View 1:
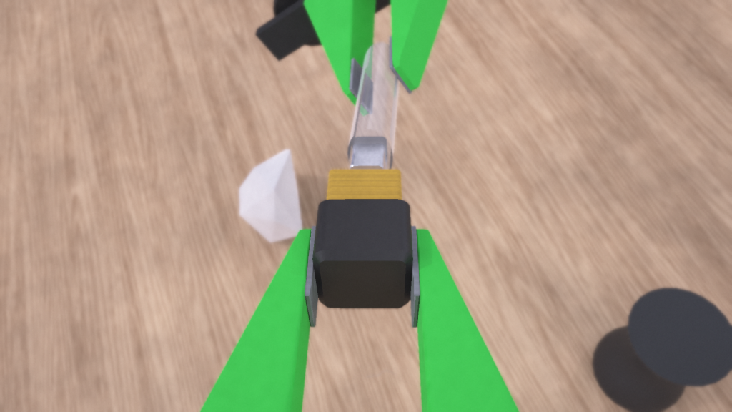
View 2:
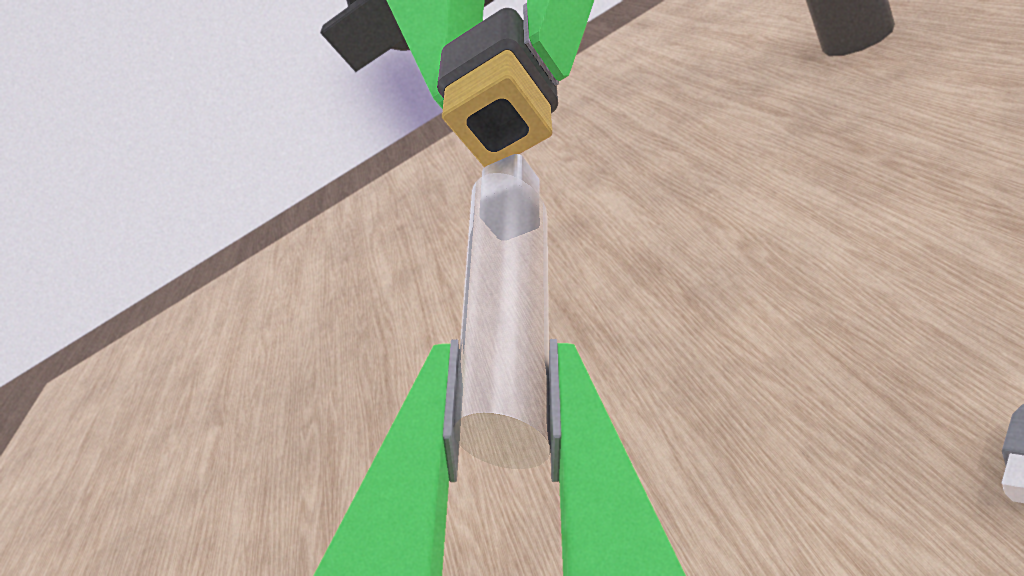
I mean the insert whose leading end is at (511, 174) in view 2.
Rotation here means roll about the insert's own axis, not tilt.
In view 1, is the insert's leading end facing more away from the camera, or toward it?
toward

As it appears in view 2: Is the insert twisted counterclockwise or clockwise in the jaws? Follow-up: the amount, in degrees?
29.0° counterclockwise

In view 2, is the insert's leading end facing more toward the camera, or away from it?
away

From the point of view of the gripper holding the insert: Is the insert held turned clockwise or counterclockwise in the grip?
counterclockwise
